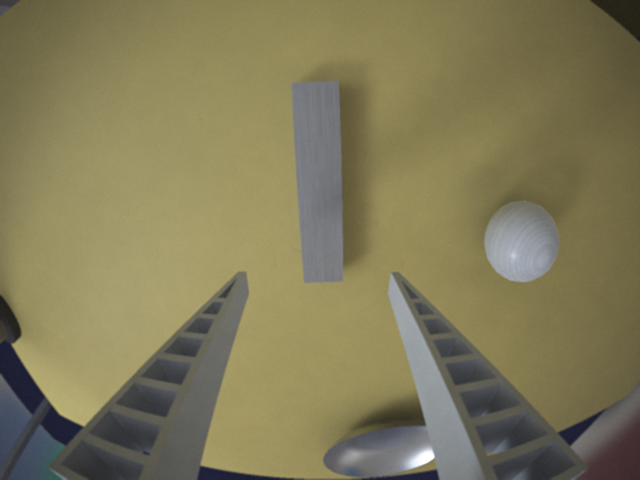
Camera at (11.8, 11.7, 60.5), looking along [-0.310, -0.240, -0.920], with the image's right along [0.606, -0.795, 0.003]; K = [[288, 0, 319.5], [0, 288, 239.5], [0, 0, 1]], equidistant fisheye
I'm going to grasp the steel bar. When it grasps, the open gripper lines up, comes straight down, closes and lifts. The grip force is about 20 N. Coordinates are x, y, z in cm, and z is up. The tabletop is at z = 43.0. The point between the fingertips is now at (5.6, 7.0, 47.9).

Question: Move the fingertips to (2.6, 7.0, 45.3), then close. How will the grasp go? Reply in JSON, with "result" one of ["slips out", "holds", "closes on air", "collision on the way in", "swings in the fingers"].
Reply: {"result": "closes on air"}

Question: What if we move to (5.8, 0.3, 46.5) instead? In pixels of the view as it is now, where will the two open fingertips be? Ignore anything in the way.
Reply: (347, 323) and (455, 318)

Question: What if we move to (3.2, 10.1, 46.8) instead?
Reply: (189, 270) and (315, 272)

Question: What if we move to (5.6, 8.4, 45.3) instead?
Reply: (238, 247) and (363, 248)

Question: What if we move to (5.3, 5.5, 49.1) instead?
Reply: (266, 315) and (411, 313)
